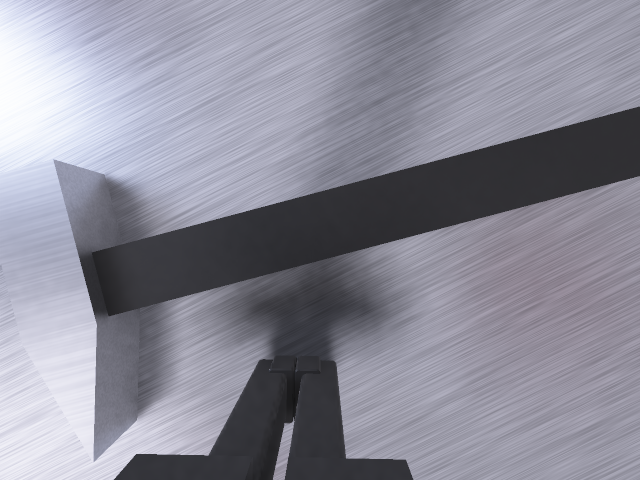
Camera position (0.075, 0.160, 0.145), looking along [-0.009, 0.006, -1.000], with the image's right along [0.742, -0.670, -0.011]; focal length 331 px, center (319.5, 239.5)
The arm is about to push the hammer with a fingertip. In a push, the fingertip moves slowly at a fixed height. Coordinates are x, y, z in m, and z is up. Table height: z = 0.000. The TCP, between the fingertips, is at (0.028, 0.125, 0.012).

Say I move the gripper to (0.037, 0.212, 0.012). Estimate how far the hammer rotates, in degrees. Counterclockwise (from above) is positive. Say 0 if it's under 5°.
44

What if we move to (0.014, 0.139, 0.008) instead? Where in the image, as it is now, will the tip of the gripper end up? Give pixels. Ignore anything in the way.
(249, 374)

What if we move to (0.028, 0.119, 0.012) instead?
(305, 389)

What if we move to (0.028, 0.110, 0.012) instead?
(321, 406)

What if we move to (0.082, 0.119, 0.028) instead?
(416, 312)
